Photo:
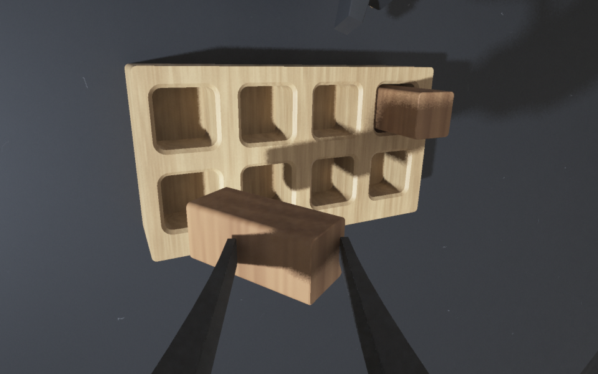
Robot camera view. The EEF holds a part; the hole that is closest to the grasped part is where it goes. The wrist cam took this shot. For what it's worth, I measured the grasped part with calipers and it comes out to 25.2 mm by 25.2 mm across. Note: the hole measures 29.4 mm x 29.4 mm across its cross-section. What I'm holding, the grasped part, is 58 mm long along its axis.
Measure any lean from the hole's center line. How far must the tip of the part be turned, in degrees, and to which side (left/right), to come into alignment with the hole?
32 degrees, right
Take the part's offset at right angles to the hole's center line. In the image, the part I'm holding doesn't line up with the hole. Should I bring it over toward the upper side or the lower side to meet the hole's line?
lower
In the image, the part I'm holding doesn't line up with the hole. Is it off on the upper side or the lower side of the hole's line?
upper
